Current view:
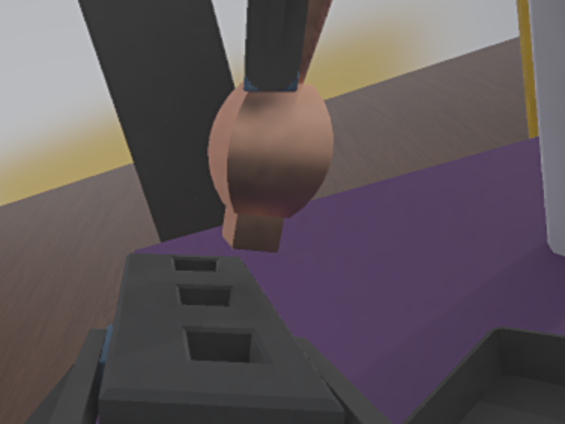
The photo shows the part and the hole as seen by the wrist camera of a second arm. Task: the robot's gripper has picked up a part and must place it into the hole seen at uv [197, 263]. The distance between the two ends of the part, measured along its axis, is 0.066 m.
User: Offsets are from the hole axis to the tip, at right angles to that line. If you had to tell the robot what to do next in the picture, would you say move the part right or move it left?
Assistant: I'd say move it left.

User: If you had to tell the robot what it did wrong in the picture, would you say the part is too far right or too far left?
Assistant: I'd say it's too far right.

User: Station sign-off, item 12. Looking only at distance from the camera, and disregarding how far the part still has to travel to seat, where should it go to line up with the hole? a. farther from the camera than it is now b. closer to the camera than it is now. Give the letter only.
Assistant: a

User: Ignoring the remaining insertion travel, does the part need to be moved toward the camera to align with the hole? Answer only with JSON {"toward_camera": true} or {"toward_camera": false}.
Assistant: {"toward_camera": false}

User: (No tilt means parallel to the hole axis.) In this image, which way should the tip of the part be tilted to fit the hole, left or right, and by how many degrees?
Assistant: Right, 4 degrees

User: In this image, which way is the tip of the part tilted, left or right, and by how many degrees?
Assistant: Left, 4 degrees

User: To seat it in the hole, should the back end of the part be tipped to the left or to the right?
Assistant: left
